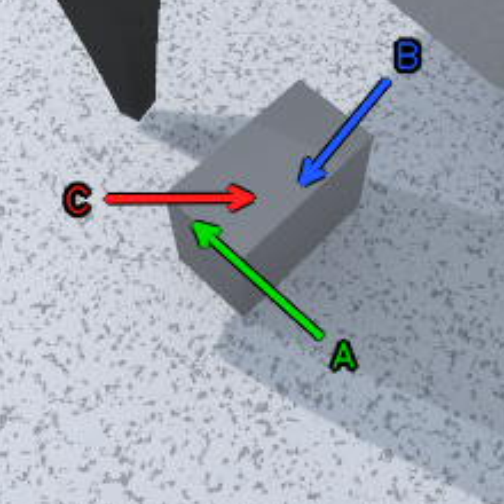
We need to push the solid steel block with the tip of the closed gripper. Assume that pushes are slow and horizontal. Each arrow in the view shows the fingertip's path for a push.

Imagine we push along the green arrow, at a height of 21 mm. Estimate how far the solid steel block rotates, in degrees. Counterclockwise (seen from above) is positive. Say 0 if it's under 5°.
-41
